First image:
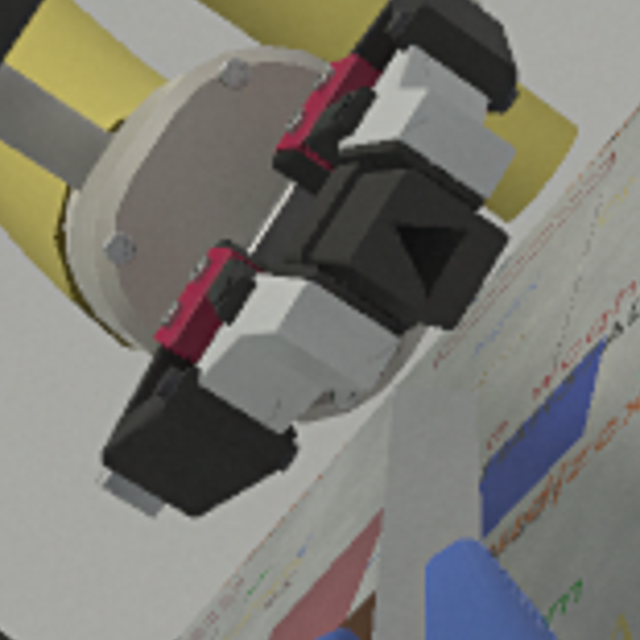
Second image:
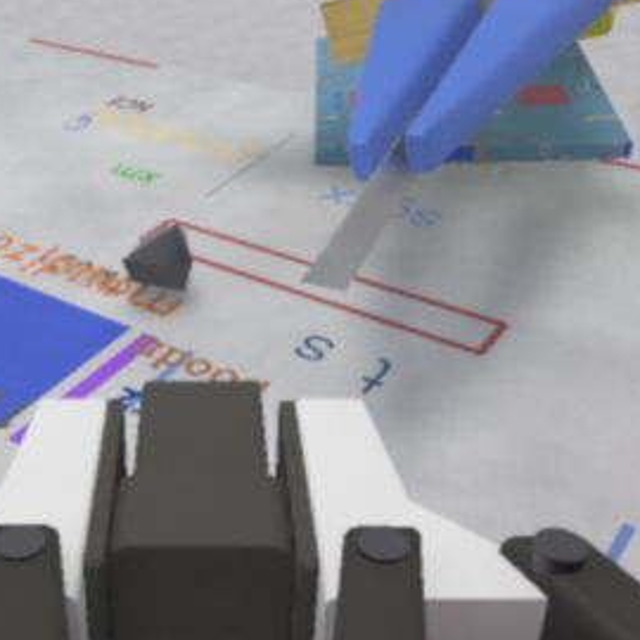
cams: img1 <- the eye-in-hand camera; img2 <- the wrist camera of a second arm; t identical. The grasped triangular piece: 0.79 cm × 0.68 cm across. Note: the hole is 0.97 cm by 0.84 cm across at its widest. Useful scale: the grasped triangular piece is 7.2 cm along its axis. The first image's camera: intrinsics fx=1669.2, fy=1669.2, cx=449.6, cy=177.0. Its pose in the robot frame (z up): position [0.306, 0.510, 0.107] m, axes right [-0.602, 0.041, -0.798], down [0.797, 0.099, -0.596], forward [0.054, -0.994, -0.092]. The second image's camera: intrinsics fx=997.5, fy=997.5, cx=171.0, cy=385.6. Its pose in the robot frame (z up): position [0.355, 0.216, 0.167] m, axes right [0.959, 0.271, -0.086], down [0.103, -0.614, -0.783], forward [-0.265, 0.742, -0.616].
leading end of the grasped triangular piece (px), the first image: [433, 409]
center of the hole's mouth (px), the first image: [430, 249]
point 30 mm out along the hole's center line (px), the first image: [513, 254]
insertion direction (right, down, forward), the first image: [-0.30, 0.02, 0.95]
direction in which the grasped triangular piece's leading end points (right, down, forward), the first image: [0.00, -0.25, 0.97]
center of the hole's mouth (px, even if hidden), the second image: [201, 436]
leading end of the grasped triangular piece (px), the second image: [322, 274]
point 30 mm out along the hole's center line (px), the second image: [201, 327]
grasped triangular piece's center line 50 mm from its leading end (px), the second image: [399, 157]
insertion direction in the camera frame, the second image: [-0.03, 0.50, -0.86]
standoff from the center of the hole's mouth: 43.0 mm
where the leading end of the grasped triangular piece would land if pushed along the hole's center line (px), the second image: [359, 417]
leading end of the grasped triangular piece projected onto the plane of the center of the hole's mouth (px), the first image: [328, 371]

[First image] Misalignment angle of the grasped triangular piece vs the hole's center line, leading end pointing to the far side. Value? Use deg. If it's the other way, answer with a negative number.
14

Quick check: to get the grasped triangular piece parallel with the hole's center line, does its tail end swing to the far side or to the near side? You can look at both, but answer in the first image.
far side

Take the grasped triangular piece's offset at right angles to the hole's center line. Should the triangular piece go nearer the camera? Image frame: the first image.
No

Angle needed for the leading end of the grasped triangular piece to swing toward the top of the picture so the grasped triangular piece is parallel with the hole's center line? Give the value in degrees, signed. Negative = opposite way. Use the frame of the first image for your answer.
-19

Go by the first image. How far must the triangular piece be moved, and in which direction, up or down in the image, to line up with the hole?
16.9 mm up

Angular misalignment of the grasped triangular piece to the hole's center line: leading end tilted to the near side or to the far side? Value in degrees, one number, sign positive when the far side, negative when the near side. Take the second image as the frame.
2

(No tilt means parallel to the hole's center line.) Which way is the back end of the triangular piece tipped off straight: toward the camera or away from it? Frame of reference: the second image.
The back end is tipped toward the camera.

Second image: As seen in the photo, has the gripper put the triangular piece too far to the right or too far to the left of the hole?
It has put it too far to the right.
